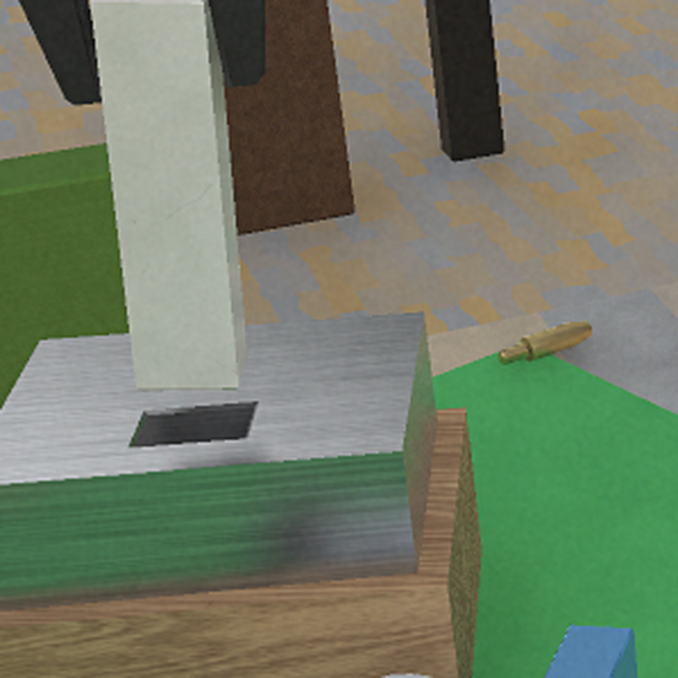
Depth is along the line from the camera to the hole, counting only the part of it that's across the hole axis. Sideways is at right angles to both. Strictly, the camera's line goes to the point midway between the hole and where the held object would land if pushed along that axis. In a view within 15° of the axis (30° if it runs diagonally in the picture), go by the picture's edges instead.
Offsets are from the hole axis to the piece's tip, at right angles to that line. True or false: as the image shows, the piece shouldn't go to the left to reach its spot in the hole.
False
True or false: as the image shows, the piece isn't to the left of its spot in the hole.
True
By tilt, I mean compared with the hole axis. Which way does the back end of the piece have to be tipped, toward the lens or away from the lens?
Away from the lens
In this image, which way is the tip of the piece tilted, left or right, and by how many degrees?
Left, 3 degrees
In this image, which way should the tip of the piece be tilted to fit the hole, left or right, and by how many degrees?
Right, 3 degrees
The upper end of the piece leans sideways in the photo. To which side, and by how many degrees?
Right, 3°
